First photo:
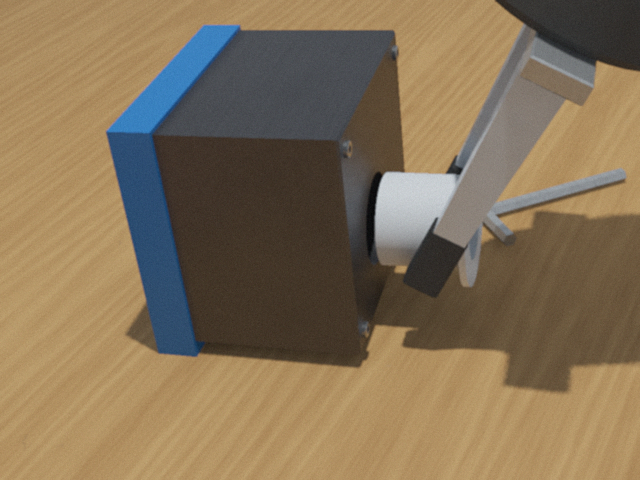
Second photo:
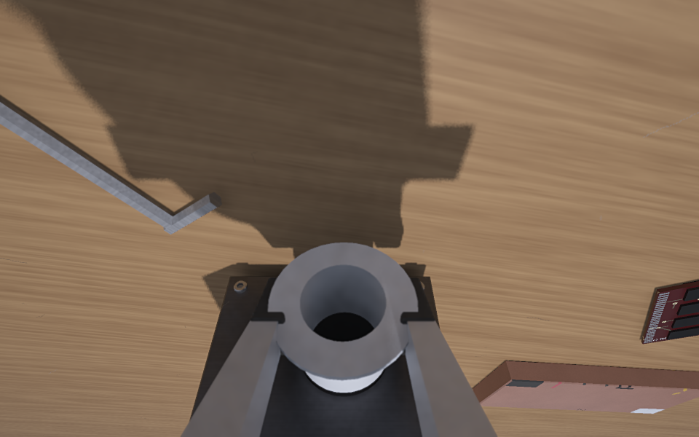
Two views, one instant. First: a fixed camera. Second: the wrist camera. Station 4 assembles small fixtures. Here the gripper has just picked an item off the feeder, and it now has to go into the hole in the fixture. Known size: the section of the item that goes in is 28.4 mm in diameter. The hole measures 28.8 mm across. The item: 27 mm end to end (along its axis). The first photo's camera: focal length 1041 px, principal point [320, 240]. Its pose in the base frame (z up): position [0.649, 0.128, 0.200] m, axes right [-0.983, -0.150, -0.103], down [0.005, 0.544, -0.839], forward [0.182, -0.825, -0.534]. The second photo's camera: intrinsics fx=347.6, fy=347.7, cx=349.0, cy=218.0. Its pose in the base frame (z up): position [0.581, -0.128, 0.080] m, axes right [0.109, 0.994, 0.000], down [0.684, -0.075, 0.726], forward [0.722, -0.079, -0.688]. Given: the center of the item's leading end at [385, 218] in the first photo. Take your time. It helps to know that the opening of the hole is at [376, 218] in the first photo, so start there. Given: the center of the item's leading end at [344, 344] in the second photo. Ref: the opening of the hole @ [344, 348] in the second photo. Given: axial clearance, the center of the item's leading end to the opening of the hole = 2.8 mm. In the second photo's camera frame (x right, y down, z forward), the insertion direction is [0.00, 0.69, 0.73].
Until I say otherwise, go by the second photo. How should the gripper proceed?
It's lined up and straight, so guide it straight in.
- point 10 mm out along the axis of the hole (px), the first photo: [408, 219]
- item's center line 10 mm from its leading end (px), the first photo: [418, 220]
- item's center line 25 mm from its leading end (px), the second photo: [343, 304]
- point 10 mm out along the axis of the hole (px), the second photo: [343, 334]
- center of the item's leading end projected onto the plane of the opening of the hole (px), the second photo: [344, 348]
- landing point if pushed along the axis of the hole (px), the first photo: [376, 218]
